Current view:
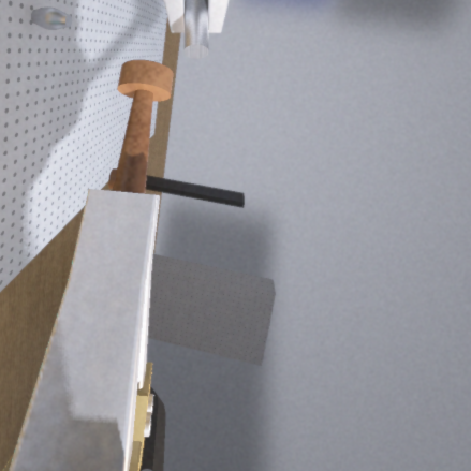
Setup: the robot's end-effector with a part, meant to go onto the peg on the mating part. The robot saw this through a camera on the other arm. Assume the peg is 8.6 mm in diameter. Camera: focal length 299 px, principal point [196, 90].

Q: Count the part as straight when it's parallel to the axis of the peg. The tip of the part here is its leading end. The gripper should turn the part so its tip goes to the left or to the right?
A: So the tip goes to the left.

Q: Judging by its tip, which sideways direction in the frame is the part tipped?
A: Right

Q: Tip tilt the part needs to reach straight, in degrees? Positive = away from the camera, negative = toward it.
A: +7°

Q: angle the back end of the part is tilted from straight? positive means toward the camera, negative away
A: -7°

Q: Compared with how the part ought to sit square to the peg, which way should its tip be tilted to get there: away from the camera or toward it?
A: Away from the camera

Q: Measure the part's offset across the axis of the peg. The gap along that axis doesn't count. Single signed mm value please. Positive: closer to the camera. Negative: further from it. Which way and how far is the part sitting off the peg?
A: -5.3

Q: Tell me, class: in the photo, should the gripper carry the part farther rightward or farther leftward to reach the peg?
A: It should carry it farther rightward.

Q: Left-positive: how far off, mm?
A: 16.4 mm

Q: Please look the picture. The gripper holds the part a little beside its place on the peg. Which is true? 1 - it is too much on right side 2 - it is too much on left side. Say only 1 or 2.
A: 2
